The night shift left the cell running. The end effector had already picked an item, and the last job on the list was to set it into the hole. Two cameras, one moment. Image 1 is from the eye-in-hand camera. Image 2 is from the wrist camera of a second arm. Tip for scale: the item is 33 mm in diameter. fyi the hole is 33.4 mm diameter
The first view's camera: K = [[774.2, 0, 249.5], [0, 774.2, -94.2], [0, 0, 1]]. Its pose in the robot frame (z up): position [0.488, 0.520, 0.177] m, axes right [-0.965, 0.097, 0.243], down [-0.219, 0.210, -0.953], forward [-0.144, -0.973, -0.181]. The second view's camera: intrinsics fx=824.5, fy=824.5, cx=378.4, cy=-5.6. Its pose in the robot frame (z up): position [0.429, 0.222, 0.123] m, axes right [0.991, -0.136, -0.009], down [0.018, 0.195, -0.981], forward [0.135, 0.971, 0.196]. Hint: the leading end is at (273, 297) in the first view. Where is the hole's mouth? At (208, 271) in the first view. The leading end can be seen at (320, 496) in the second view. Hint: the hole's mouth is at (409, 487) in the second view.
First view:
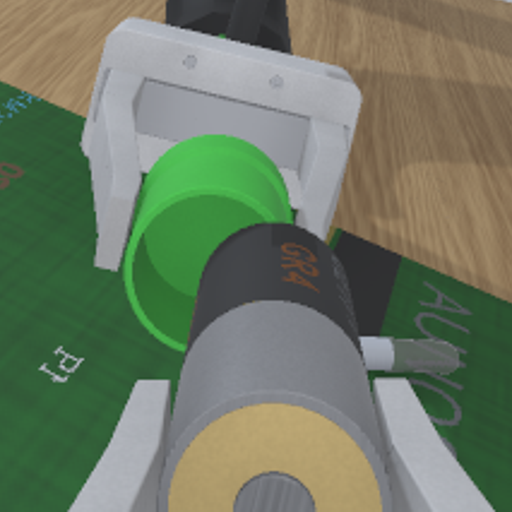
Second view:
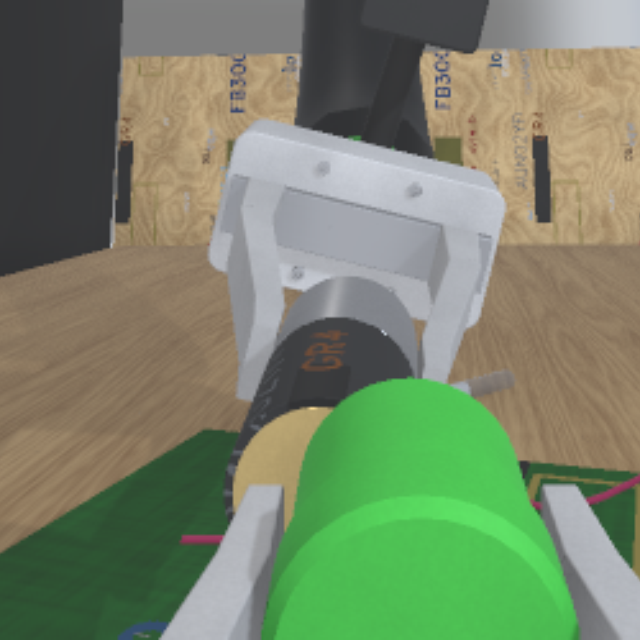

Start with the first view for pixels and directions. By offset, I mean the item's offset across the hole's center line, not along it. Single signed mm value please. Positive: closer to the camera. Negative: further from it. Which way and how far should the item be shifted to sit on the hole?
5
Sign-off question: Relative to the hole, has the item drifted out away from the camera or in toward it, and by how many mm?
Out away from the camera, 5 mm
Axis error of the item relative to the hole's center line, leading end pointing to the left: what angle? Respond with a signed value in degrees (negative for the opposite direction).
-2
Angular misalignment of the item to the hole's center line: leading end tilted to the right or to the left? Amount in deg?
right, 2°
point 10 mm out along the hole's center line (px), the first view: (206, 294)
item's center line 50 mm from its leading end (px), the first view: (274, 457)
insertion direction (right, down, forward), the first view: [-0.01, 0.01, 1.00]
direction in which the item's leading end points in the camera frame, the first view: [0.03, 0.02, 1.00]
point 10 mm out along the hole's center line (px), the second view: (407, 454)
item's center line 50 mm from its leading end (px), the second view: (345, 363)
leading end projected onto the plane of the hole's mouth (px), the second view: (320, 498)
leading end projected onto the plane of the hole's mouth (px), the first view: (273, 295)
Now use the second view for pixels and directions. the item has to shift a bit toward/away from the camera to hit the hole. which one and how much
toward, 2 mm
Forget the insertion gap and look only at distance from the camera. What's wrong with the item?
Too far from the camera.
